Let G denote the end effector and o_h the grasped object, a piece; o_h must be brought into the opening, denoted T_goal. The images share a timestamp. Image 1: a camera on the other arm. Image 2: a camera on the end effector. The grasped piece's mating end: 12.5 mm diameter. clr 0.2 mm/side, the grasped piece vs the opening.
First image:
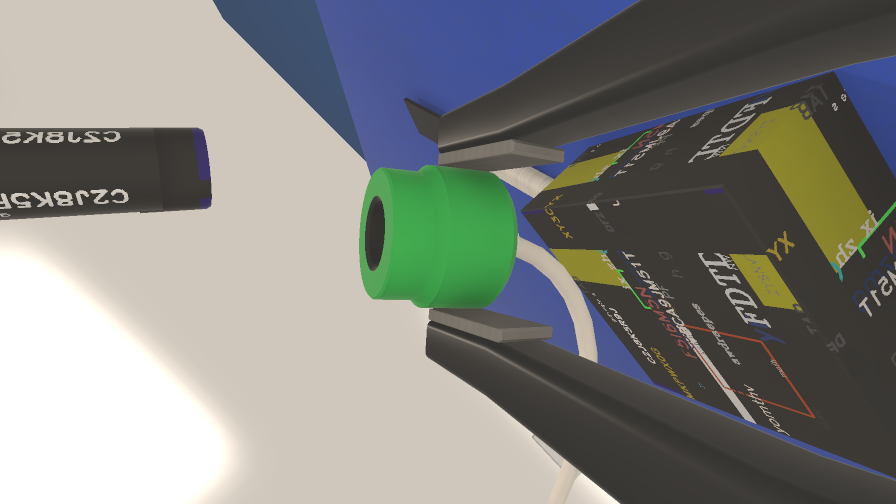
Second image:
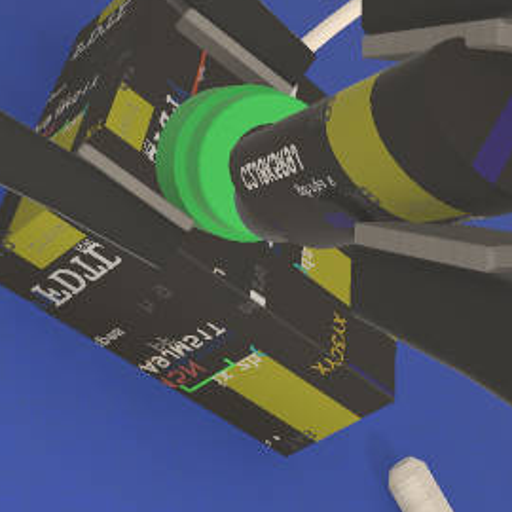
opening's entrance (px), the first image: (374, 233)
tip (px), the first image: (206, 168)
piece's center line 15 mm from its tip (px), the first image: (91, 172)
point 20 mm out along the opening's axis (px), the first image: (261, 226)
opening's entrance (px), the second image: (270, 165)
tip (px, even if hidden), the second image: (276, 197)
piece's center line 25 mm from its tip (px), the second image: (352, 173)
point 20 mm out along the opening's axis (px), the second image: (317, 171)
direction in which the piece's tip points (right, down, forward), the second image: [-0.46, 0.14, 0.88]
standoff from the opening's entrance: 29.0 mm
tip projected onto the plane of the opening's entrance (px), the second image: (213, 185)
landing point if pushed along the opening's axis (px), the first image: (385, 186)

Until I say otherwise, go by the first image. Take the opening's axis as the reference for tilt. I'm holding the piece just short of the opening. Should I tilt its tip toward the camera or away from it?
Toward the camera.

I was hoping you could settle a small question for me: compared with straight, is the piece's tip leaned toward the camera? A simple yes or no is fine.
No

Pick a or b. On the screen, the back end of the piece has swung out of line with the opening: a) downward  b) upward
a

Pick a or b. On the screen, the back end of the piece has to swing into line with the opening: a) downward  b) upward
b

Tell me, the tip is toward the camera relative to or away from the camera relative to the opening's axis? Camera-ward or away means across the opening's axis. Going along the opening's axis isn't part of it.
toward
